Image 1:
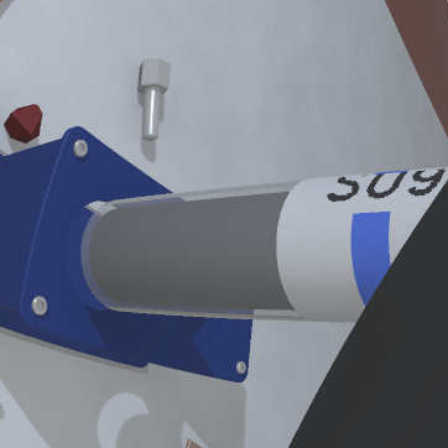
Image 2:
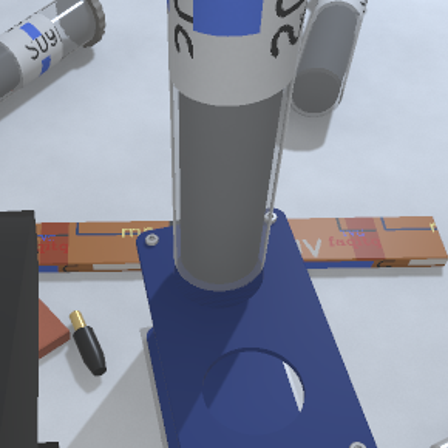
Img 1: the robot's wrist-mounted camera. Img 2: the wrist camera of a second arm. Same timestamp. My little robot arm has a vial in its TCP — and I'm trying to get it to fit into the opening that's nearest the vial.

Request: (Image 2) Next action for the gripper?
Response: It's lined up and straight, so slide it straight in.
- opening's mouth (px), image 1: (105, 255)
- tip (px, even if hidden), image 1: (119, 255)
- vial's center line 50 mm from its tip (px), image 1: (256, 252)
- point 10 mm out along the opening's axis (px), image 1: (125, 255)
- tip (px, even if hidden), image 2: (218, 257)
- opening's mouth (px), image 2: (218, 272)
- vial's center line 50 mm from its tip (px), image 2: (227, 123)
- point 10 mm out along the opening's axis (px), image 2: (219, 251)
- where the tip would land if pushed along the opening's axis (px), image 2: (218, 272)
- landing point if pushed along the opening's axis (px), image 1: (105, 255)
